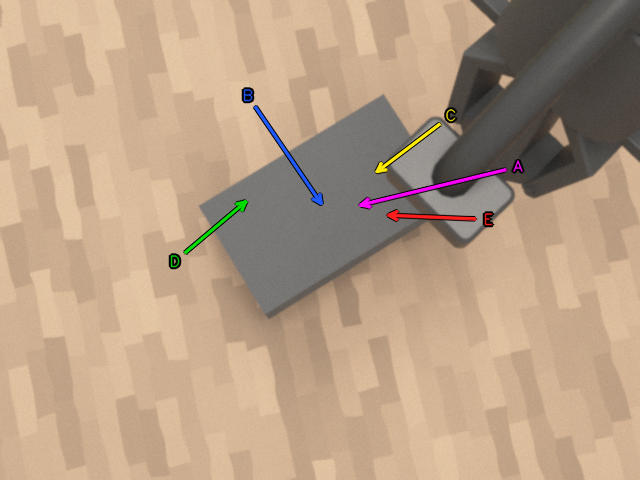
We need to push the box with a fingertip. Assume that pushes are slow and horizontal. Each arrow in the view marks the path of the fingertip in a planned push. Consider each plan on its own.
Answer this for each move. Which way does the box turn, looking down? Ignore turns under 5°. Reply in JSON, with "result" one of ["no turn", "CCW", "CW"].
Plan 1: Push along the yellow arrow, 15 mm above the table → {"result": "no turn"}
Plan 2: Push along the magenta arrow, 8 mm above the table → {"result": "no turn"}
